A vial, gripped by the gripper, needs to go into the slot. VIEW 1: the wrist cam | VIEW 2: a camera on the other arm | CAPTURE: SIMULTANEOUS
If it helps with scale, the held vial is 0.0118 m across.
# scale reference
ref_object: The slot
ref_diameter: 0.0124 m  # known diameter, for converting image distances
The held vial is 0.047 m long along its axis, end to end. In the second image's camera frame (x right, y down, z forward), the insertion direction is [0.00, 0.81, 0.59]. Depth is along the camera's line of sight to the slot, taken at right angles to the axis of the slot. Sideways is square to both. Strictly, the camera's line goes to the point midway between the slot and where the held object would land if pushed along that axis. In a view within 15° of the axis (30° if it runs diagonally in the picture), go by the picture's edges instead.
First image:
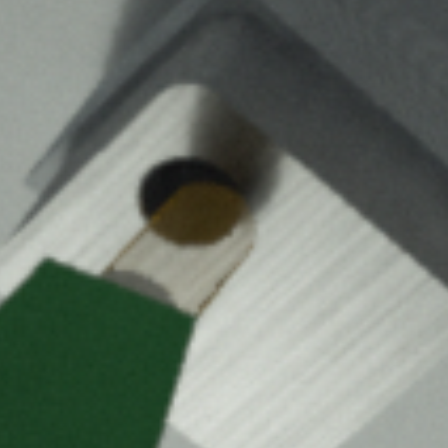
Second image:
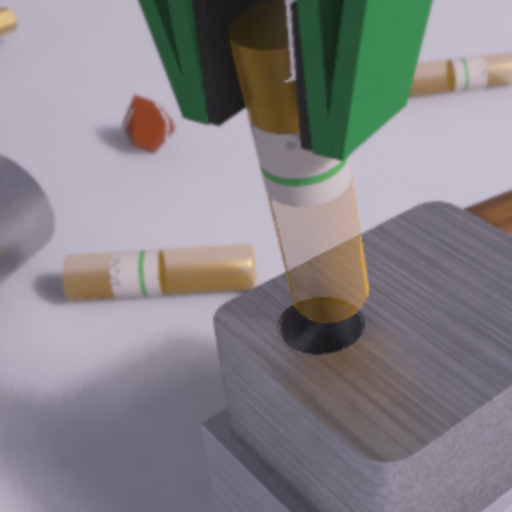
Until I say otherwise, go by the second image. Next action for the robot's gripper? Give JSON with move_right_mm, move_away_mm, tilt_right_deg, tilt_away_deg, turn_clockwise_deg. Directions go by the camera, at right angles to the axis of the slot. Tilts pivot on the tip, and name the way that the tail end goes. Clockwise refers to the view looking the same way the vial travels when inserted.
{"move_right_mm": -1.9, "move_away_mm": -3.5, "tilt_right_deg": 5, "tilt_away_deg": 7, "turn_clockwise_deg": 0}
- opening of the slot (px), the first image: [189, 202]
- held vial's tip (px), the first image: [214, 222]
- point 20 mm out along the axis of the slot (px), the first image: [141, 292]
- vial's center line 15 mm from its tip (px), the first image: [163, 281]
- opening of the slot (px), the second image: [320, 324]
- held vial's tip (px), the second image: [331, 296]
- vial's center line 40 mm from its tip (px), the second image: [287, 72]
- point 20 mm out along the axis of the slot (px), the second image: [313, 214]
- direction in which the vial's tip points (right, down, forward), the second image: [0.08, 0.71, 0.69]
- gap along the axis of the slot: 2.4 mm
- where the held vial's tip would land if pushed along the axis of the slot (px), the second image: [332, 309]
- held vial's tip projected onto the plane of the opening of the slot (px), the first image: [219, 212]
